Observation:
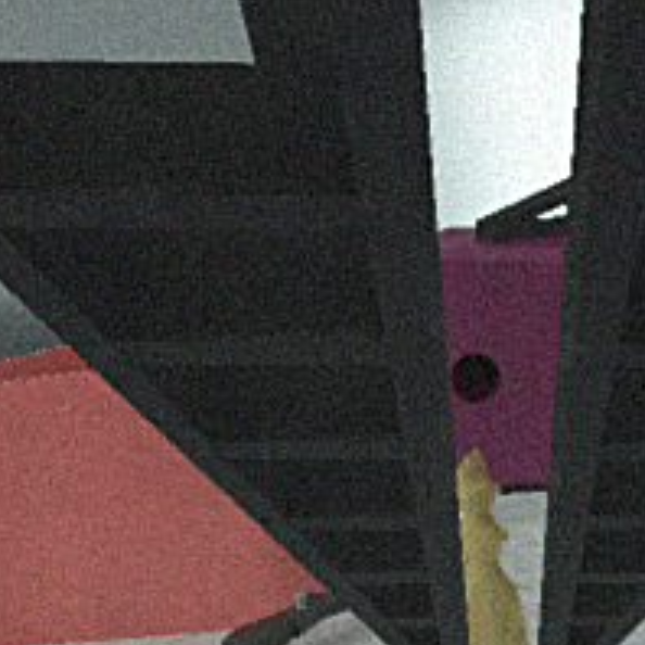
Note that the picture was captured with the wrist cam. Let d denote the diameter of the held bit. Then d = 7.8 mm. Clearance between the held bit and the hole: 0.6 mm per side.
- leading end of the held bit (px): (475, 471)
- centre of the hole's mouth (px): (475, 378)
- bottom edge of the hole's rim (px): (476, 403)
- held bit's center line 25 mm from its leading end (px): (482, 525)
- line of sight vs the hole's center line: 13°
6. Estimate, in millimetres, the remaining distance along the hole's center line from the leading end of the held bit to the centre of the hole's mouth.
Hard to tell when looking along the axis: probably 11 to 35 mm. A look from the side would settle it.
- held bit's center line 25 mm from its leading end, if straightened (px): (472, 518)
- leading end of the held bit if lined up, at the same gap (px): (473, 400)
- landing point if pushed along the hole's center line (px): (477, 445)
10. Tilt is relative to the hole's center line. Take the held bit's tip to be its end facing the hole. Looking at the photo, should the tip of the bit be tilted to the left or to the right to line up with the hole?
To the right.
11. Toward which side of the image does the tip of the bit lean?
Left
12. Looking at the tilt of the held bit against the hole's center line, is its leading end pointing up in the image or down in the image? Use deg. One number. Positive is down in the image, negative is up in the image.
-3
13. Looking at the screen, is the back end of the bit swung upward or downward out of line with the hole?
downward
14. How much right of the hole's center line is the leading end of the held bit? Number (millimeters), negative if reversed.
0
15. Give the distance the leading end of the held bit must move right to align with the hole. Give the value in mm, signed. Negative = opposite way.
0
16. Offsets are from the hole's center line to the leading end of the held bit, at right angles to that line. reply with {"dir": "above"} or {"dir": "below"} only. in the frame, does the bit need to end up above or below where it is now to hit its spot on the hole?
{"dir": "above"}
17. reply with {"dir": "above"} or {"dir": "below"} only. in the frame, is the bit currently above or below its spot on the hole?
{"dir": "below"}
